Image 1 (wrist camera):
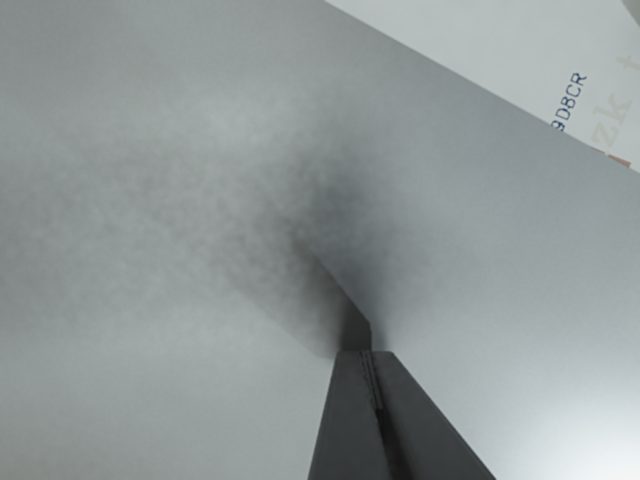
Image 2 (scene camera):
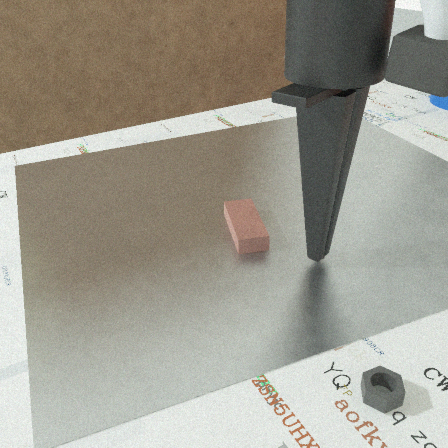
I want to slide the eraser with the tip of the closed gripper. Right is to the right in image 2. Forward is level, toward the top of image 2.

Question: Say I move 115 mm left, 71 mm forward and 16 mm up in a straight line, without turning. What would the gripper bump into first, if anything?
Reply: The eraser
